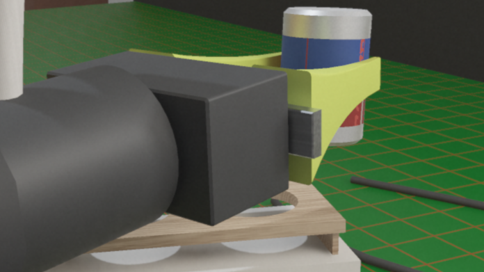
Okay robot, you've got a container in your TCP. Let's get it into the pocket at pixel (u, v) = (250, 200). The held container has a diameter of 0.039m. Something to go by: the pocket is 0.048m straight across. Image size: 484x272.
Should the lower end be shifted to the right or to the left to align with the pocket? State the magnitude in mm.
left, 32.8 mm
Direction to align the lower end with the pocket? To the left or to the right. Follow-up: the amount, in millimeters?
left, 32.8 mm
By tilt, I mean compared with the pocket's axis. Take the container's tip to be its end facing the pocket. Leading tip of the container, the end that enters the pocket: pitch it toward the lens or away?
Away
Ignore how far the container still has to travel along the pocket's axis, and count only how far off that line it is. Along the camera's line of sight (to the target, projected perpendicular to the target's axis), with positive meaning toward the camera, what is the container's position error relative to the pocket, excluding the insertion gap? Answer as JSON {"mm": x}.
{"mm": 24.2}
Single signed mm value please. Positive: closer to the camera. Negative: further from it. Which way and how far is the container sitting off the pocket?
24.2
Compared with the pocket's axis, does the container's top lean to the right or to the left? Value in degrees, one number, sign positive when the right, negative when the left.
3
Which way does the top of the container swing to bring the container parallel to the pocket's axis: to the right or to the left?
left
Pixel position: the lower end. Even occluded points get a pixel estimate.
[319, 138]
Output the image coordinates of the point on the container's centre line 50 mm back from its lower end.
[326, 30]
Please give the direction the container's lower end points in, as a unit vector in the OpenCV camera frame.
[-0.02, 0.97, 0.23]
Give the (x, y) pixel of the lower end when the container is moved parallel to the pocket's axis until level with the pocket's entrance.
[317, 218]
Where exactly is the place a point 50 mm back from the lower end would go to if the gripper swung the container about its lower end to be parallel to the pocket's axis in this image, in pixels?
[320, 31]
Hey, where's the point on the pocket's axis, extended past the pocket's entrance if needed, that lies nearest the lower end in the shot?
[250, 125]
